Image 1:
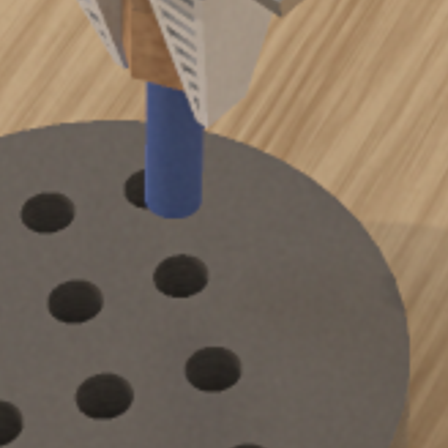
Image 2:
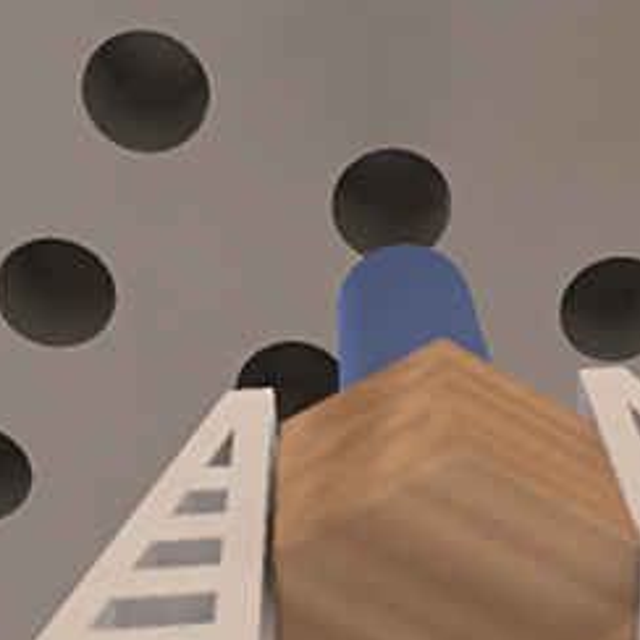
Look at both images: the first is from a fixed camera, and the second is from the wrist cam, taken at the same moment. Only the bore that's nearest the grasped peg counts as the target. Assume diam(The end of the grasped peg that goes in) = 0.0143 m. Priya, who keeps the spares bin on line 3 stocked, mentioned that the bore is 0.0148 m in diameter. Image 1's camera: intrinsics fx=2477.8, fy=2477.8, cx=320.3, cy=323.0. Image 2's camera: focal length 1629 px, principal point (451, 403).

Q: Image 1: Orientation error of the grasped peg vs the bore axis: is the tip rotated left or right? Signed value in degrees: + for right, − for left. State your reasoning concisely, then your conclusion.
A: Tip at (173, 201)
30 mm back along its center line: (175, 112)
If it were straight, that would be at (165, 119)
The difference has a component of 10.5 px right
At about 4.12 px/mm, that's 10.5 / 4.12 = 2.5 mm
Its back end leans asin(2.5 / 30) = 5° that way, so its tip points left
So: -5
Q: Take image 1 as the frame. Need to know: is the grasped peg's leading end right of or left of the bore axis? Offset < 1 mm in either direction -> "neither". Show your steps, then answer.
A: Tip at (173, 201), bore at (181, 276)
Gap along the axis ≈ 29.8 mm
Pushed straight in, it lands at (180, 276)
Its miss has a component of 0.2 px left
Scale that way ≈ 3.83 px/mm
Offset = 0.2 / 3.83 = 0.1 mm
So: neither
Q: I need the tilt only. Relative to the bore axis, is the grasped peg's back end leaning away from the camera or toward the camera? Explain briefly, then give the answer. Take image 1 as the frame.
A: If it were straight, the grasped peg would be seen about 41° from end-on
It's seen about 46° from end-on
Its back end leans 46 - 41 = 5° away from the camera, so its tip points toward the camera
So: away
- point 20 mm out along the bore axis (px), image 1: (176, 226)
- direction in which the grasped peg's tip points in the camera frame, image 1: [-0.06, 0.68, 0.73]
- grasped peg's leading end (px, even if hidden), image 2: (404, 307)
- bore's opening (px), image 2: (391, 206)
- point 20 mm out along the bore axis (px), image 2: (400, 271)
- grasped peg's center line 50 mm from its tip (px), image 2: (437, 510)
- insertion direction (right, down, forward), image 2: [-0.08, -0.47, 0.88]
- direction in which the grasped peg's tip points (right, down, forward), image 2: [-0.08, -0.37, 0.93]
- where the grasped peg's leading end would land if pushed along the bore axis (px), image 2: (391, 206)
